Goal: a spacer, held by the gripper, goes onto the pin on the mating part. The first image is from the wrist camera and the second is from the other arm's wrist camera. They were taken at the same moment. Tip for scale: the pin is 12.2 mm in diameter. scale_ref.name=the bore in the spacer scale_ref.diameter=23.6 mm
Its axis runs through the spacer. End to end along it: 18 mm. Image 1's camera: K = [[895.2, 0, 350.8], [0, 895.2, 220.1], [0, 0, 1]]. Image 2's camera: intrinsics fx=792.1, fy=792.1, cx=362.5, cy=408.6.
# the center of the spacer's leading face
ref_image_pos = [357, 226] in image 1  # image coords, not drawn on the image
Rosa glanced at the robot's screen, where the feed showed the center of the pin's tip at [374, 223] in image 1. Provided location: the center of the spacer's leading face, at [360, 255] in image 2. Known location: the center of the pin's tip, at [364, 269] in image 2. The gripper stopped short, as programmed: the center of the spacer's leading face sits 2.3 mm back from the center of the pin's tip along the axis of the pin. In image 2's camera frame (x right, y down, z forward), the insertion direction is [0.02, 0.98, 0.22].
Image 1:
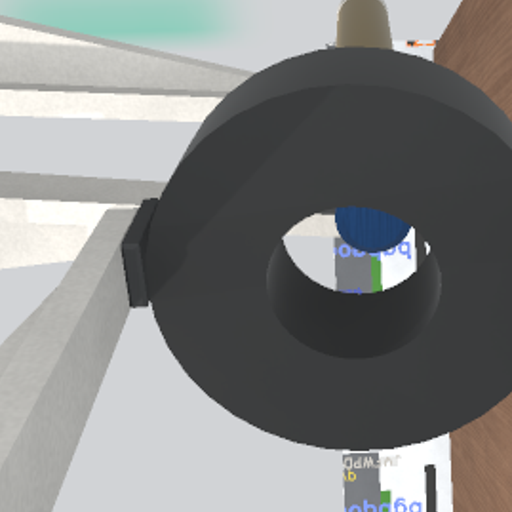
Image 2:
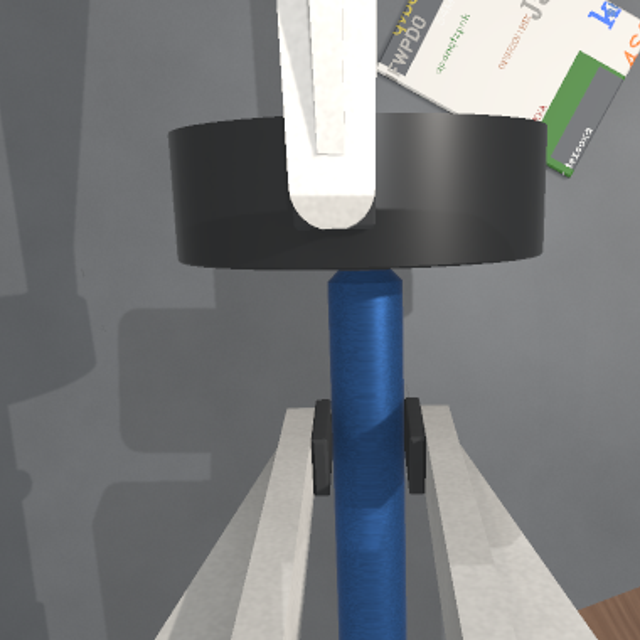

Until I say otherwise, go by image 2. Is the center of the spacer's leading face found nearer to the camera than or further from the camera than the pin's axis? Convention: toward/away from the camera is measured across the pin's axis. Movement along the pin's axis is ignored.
Nearer
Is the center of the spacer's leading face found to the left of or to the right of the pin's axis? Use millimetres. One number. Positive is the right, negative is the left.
-0.6
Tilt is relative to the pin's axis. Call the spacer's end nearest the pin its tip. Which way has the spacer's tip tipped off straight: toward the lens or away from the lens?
Away from the lens, by 2°.
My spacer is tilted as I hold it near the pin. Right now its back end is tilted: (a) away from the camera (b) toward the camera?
b
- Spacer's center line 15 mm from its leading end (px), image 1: [354, 274]
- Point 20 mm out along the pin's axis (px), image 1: [377, 287]
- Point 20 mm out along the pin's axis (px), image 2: [361, 139]
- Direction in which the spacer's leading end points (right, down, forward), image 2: [0.02, 0.97, 0.25]
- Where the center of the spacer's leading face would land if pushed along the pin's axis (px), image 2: [360, 270]
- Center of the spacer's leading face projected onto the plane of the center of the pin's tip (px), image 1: [357, 220]
